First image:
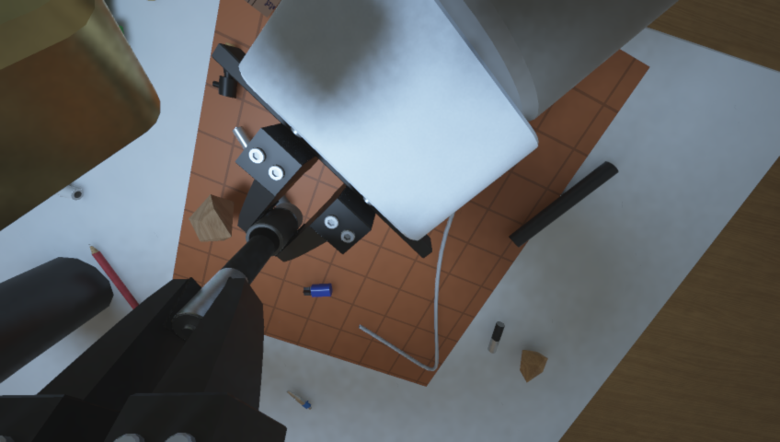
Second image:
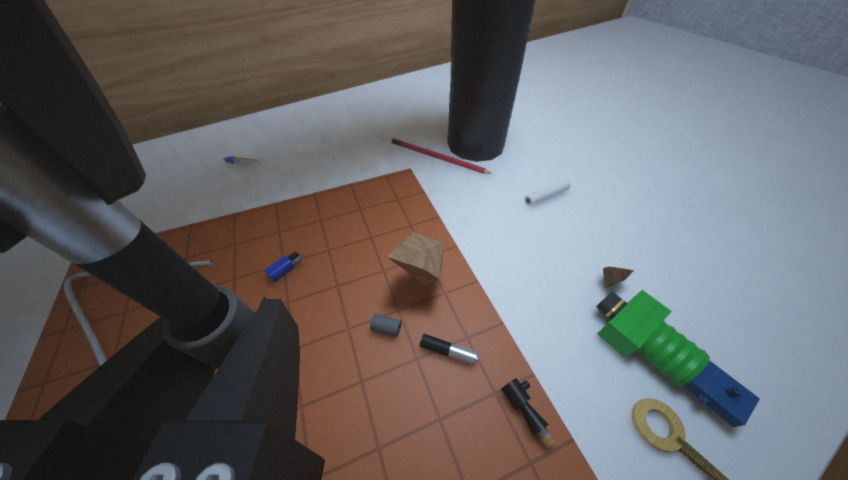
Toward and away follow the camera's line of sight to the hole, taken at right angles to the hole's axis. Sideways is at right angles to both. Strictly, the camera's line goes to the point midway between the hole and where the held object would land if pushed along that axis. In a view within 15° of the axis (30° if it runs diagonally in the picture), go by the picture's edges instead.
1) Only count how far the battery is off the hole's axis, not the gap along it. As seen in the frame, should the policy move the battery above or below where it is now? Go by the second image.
Below
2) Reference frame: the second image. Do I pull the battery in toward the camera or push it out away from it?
Pull it in toward the camera, 1.5 mm.
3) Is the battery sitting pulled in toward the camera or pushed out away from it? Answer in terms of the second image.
Pushed out away from the camera, 1.5 mm.
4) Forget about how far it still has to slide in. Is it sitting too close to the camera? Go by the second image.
No
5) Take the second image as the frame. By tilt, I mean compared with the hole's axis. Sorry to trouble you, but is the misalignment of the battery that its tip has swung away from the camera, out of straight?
No
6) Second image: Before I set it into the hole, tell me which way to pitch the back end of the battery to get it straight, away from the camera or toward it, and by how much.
Toward the camera by 2.8°
